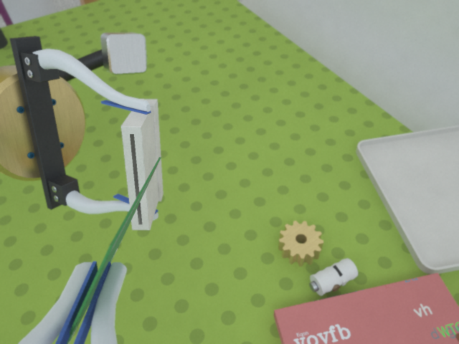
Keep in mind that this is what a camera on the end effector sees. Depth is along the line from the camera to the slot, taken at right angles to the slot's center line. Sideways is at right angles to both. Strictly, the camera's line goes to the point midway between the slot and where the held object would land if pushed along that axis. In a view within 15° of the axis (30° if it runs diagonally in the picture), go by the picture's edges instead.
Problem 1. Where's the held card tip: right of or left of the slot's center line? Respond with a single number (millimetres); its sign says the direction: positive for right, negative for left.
5
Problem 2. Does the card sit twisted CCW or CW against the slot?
It sits twisted 26° CW.
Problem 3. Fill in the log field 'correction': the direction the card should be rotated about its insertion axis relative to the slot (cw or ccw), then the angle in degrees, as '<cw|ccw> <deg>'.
ccw 26
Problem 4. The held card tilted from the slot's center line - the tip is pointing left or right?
Right
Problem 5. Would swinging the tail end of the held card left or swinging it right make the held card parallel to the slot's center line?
Right
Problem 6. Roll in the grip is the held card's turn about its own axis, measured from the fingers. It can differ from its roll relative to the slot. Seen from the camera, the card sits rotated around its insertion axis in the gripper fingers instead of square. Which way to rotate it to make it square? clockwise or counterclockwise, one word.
counterclockwise
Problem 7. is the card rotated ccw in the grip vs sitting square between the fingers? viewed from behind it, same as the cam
no
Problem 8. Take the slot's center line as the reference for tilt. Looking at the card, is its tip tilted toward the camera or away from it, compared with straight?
away
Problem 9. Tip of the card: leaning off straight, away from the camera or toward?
Away
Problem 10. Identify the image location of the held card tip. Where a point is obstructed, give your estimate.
[138, 203]
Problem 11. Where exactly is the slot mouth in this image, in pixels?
[136, 182]
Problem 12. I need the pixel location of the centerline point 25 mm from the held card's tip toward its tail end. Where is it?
[126, 225]
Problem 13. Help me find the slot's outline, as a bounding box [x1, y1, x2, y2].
[129, 134, 142, 224]
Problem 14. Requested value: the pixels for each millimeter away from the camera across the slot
1.6
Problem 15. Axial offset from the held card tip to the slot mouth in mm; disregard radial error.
20 mm
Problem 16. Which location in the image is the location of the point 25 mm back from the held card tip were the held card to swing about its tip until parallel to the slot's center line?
[127, 232]
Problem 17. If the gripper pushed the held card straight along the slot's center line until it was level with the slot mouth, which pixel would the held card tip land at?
[145, 184]
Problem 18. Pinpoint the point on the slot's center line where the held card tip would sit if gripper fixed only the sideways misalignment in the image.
[128, 200]
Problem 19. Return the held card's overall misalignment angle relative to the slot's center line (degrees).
7
